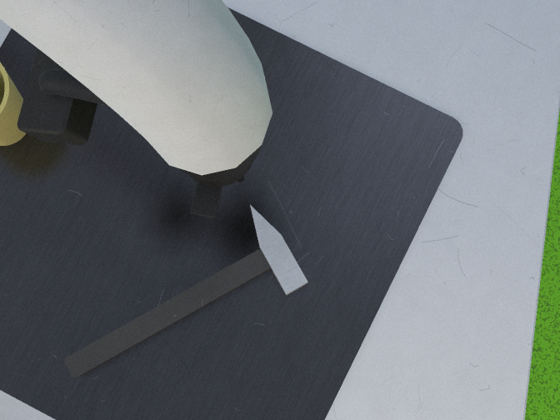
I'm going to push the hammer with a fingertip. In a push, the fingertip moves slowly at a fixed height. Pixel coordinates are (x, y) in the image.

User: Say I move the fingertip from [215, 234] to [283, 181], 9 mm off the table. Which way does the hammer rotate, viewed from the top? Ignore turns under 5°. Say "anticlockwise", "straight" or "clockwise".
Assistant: clockwise
